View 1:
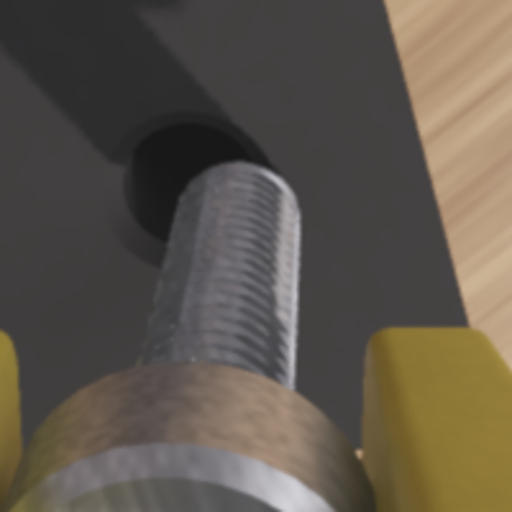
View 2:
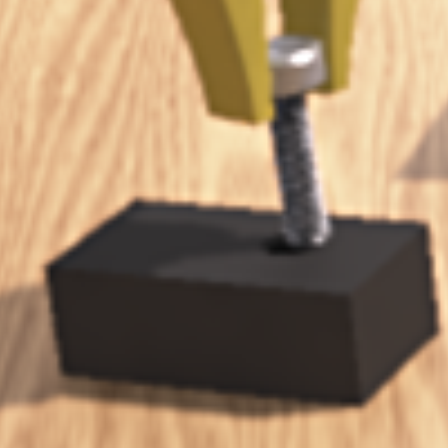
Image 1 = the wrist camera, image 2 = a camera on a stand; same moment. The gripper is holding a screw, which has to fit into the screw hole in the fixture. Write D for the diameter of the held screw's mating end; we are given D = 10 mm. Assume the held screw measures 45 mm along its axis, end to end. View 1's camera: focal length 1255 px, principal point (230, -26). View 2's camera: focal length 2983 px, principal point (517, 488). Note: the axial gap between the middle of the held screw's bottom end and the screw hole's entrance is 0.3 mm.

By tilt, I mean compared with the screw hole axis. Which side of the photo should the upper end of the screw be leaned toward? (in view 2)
The right.
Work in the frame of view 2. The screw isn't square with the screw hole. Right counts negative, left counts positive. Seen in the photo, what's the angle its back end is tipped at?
2°
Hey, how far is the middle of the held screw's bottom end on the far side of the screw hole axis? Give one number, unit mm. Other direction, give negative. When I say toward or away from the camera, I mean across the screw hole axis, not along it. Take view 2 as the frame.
2
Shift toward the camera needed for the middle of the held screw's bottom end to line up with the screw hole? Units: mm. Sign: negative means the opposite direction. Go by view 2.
2
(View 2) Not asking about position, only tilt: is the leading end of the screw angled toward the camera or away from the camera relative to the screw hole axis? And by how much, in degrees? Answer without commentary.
away, 1 degree
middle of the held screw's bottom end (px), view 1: (238, 217)
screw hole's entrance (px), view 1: (188, 194)
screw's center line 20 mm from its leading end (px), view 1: (219, 348)
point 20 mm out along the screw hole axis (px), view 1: (168, 327)
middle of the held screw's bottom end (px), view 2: (307, 237)
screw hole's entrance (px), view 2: (290, 243)
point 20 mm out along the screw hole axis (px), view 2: (280, 160)
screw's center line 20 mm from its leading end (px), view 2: (294, 155)
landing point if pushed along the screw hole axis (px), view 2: (307, 239)
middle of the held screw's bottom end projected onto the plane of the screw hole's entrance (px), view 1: (238, 215)
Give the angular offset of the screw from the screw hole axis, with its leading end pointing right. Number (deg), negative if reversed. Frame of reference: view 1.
2
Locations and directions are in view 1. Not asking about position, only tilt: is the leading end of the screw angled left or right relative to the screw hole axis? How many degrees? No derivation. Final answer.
right, 2 degrees
